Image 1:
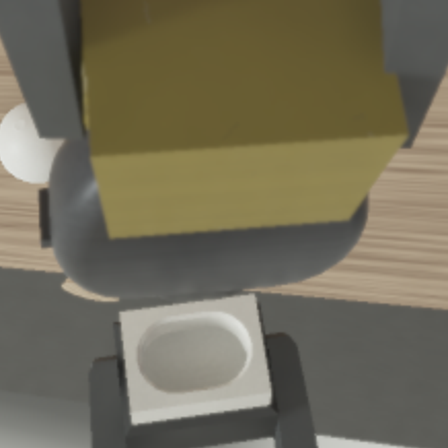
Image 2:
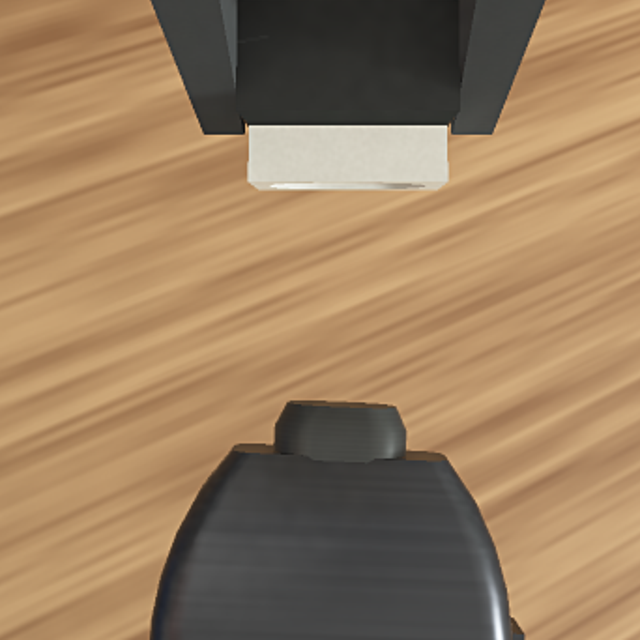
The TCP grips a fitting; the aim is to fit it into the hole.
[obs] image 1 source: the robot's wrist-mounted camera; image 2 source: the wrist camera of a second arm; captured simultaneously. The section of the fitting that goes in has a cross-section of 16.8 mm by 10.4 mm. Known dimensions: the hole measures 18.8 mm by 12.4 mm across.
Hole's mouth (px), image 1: [194, 351]
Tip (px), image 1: [196, 274]
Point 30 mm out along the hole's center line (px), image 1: [194, 286]
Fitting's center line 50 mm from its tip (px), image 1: [218, 132]
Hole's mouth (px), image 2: [348, 186]
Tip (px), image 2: [341, 404]
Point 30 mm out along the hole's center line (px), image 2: [348, 427]
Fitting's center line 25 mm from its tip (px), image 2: [332, 613]
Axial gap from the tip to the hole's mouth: 27.6 mm
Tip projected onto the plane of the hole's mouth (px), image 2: [342, 187]
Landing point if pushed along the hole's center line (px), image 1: [196, 335]

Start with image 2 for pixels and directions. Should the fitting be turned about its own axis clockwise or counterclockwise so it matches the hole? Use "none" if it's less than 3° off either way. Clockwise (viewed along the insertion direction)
none

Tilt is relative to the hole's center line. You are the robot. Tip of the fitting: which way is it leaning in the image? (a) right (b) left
a

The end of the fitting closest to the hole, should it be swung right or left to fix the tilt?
It should be swung left.

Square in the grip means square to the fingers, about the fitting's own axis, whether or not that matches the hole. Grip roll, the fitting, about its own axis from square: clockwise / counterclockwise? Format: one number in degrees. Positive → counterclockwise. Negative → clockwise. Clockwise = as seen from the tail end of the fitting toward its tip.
8

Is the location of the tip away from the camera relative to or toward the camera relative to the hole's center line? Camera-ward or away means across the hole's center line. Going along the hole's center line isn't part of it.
Away

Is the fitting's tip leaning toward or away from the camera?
It's leaning away from the camera.
